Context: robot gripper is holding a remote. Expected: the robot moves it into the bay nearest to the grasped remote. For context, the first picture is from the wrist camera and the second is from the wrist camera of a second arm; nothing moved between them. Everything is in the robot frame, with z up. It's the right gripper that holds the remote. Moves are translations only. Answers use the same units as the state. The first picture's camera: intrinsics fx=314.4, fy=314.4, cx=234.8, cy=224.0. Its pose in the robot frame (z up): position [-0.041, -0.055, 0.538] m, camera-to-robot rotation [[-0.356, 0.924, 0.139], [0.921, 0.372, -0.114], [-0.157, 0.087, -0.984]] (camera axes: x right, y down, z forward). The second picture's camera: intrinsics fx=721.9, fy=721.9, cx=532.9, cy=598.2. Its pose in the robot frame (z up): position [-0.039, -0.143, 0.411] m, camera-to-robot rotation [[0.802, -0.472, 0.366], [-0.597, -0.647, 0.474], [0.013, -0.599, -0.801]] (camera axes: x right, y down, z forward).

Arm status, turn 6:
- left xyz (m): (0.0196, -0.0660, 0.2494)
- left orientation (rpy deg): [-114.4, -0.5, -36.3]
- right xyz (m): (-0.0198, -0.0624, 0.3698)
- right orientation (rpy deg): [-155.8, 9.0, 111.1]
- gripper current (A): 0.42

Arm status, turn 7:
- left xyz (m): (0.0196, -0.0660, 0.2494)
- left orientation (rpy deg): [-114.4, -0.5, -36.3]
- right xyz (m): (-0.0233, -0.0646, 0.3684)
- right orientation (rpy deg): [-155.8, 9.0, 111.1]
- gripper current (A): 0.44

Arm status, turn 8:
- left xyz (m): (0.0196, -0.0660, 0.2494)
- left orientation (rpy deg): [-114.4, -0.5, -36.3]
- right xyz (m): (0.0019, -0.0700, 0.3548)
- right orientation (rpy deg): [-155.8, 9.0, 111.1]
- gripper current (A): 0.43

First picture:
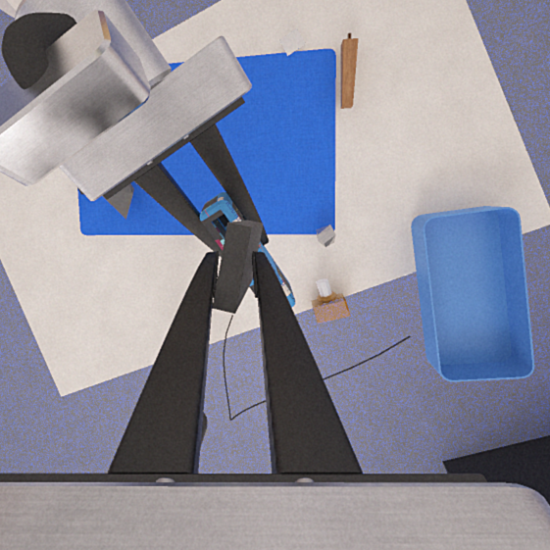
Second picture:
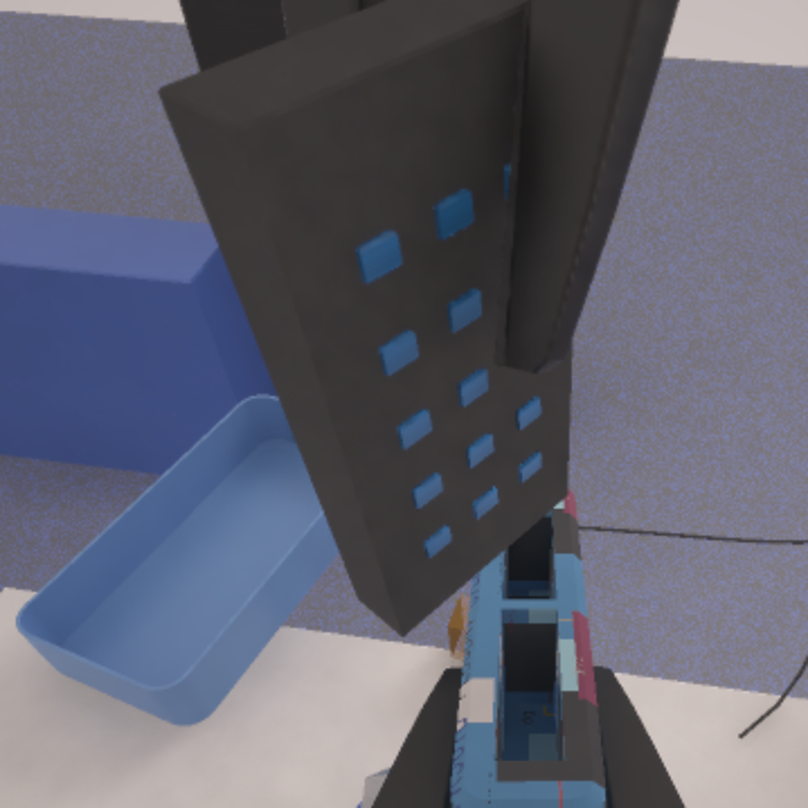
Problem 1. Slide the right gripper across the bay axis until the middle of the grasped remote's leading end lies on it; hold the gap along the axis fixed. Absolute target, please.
(0.0080, -0.0814, 0.3565)
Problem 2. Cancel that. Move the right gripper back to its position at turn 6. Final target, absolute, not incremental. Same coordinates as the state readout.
(-0.0198, -0.0624, 0.3698)
